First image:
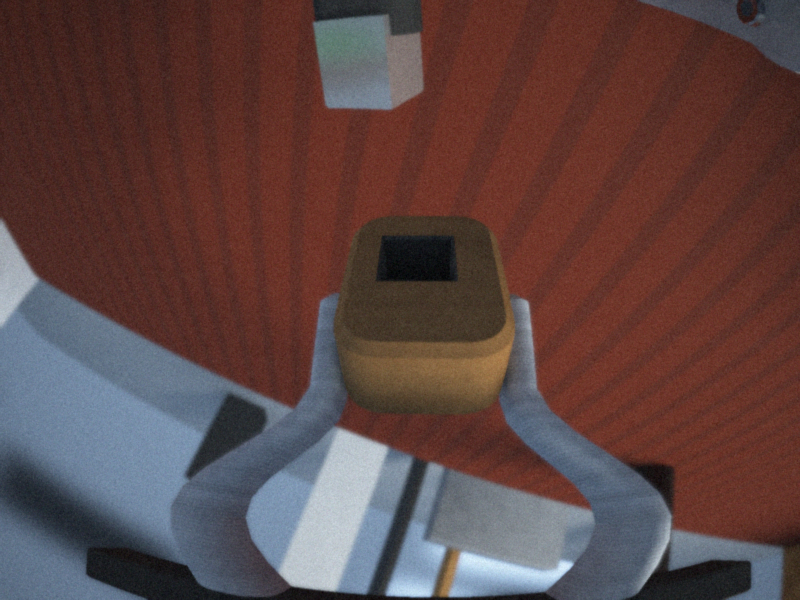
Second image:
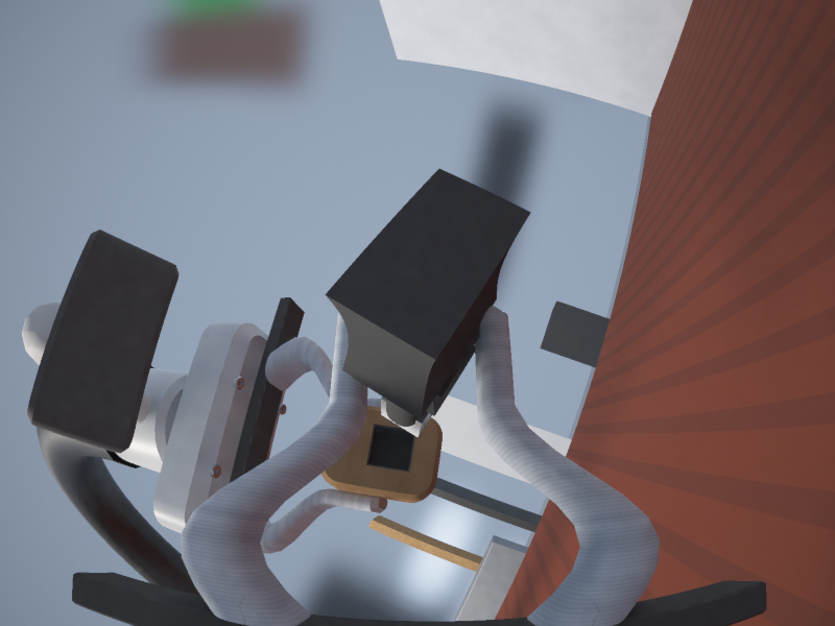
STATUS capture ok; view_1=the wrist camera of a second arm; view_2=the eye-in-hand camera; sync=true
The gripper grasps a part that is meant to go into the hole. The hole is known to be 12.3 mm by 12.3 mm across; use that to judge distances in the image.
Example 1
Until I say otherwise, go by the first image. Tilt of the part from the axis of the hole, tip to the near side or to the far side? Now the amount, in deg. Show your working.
Tip at (376, 98)
10 mm back along its center line: (369, 34)
If it were straight, that would be at (372, 34)
The difference has a component of 0.1 px to the far side
At about 0.8 px/mm, that's 0.1 / 0.8 = 0.1 mm
Its rear end leans asin(0.1 / 10) = 1° that way, so its tip points to the near side
So: near side, 1°
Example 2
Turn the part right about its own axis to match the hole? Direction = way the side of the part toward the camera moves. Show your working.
Across its tip, its midline runs from (347, 98) to (407, 100)
Matched to the hole, that would run from (342, 102) to (410, 96)
So it's rolled about 23° left
So: yes
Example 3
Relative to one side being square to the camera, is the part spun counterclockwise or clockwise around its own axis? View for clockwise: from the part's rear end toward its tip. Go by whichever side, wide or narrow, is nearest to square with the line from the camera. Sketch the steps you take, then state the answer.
Across its tip, its midline runs from (347, 98) to (407, 100)
Square to the camera, that would run from (342, 103) to (410, 95)
So it's rolled about 30° clockwise
So: clockwise
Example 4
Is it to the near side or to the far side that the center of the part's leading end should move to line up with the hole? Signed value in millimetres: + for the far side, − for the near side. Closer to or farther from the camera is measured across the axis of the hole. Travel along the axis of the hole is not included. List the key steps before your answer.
Tip at (376, 98), hole at (417, 256)
Gap along the axis ≈ 26.6 mm
Pushed straight in, it lands at (385, 242)
Its miss has a component of 15.3 px to the far side
Scale that way ≈ 3.27 px/mm
Offset = 15.3 / 3.27 = 4.7 mm
So: -4.7
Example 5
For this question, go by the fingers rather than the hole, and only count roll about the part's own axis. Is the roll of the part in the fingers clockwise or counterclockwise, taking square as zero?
clockwise
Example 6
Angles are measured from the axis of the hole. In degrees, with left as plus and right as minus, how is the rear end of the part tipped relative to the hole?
+2°
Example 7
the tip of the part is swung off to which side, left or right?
right
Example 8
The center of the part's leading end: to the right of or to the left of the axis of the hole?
left
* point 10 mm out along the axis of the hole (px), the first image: (416, 206)
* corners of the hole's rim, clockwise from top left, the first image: (384, 237), (451, 237), (455, 279), (378, 279)
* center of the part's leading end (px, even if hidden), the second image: (410, 409)
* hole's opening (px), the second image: (391, 447)
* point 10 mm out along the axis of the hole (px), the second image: (391, 441)
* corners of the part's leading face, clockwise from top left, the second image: (404, 383), (438, 403), (417, 436), (382, 415)
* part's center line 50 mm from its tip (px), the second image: (428, 308)
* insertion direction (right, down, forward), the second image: [-0.04, 0.44, 0.90]
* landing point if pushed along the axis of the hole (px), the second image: (408, 432)
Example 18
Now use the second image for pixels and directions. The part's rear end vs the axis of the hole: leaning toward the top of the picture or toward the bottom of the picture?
up
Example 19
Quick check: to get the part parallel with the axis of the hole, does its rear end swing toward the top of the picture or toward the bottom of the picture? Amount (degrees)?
down, 2°
